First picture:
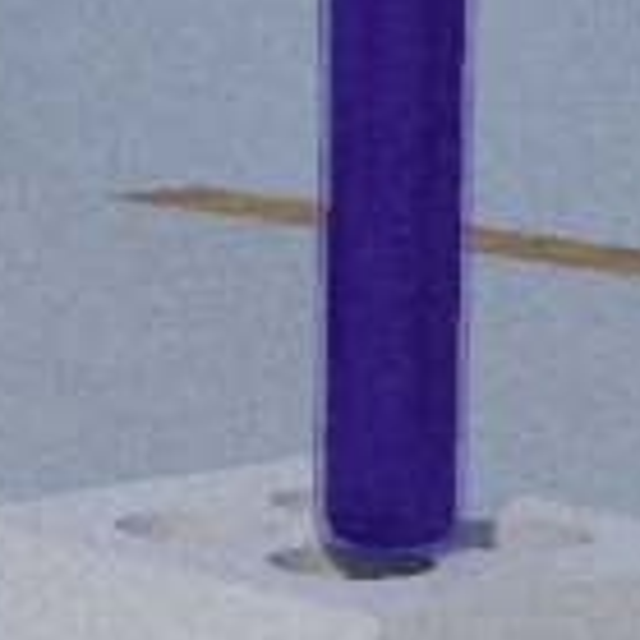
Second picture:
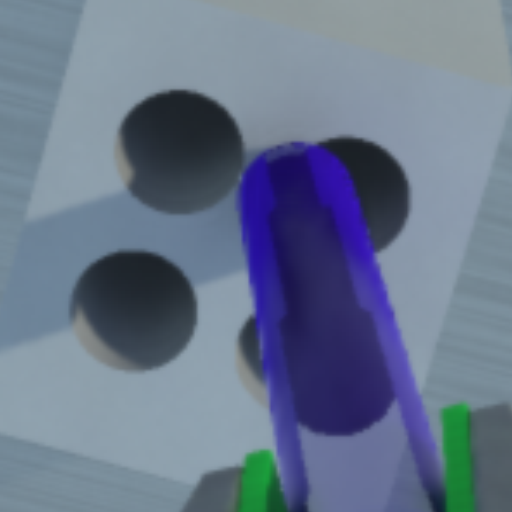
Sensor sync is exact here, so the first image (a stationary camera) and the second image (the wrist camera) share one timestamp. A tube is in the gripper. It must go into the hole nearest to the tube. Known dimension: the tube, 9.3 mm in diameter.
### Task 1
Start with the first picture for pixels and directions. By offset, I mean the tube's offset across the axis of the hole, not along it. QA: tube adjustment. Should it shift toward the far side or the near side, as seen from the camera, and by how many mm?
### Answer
Near side, 3 mm

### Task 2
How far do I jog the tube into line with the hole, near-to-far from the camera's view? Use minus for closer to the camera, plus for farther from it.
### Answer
-3 mm

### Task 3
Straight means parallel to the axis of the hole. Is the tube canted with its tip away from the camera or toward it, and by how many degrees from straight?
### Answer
Tip away from the camera, 6°

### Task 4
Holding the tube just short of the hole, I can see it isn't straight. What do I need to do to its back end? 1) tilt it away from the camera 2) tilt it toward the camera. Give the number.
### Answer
1

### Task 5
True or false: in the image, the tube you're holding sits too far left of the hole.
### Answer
False

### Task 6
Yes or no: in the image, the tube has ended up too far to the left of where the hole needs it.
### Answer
No

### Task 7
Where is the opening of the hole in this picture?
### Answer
(352, 562)

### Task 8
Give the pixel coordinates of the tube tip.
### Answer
(389, 543)

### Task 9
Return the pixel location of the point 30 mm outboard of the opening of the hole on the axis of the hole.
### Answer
(366, 81)

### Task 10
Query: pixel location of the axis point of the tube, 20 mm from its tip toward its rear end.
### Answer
(394, 233)

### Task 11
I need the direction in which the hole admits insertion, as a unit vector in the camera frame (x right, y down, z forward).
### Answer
[0.02, 0.98, 0.19]

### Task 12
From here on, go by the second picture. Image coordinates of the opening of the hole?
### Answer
(346, 199)

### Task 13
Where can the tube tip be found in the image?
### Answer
(295, 196)

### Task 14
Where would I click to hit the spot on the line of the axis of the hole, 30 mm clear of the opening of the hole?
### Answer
(341, 331)

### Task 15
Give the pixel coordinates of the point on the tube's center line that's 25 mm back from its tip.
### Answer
(318, 292)

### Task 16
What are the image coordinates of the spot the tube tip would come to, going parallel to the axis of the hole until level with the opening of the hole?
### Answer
(295, 194)

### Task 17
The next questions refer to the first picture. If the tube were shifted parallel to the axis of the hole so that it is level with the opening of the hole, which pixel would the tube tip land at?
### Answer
(389, 552)
